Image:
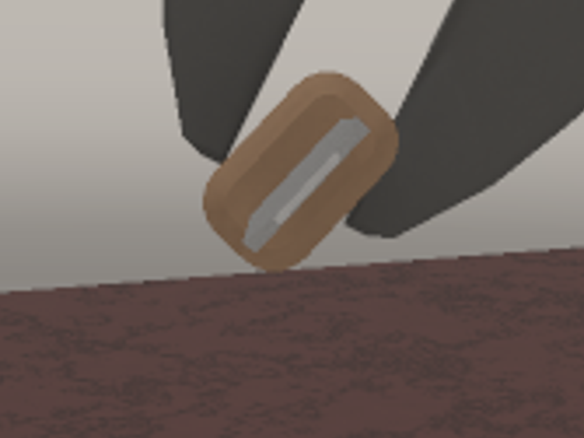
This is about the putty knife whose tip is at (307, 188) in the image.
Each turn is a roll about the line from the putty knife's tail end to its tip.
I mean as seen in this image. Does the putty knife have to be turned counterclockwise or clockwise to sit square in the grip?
counterclockwise
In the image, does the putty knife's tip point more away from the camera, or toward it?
toward
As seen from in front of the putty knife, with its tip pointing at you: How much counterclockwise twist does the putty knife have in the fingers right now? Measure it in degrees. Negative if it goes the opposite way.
-17
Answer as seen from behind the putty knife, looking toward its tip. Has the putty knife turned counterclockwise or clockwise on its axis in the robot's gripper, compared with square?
counterclockwise
